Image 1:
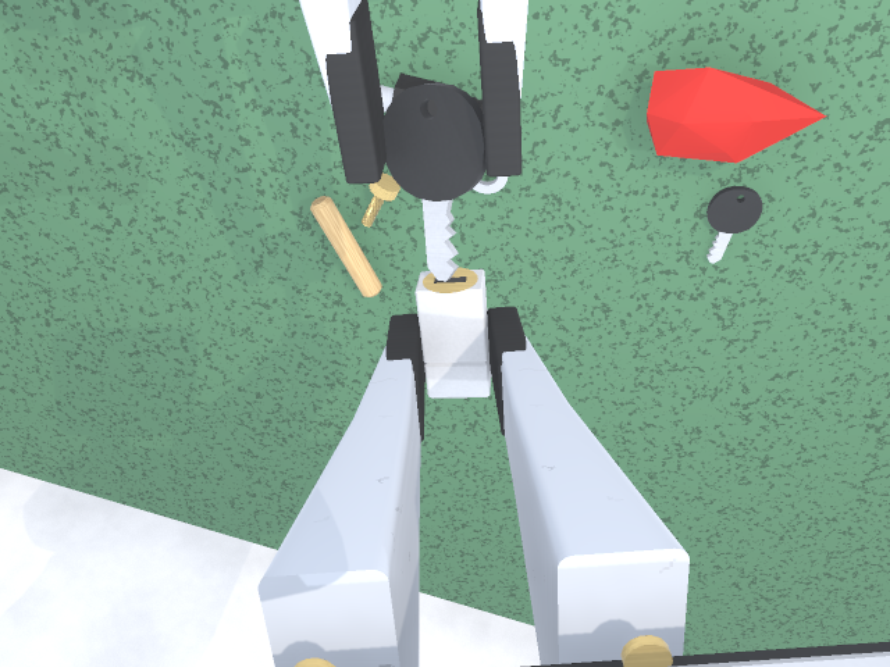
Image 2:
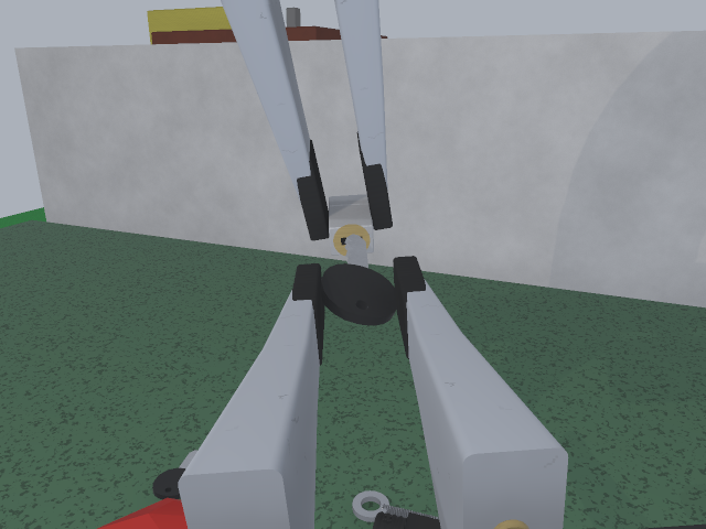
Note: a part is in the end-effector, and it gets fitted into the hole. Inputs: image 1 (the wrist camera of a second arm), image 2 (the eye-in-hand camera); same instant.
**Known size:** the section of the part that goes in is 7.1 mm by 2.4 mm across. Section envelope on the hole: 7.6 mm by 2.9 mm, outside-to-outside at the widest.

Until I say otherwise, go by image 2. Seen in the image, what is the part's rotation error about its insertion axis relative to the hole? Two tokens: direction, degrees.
clockwise 20
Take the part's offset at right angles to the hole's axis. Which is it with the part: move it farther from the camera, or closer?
Move it farther from the camera, 2 mm.
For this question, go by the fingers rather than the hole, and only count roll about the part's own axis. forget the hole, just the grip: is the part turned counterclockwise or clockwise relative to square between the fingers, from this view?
clockwise
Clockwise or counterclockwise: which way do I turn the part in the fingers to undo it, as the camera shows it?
counterclockwise
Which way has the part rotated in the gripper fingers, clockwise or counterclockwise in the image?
Clockwise
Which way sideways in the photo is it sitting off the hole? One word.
right
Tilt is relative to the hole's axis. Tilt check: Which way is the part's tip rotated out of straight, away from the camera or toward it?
The tip is rotated 9° toward the camera.
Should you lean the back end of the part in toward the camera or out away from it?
toward
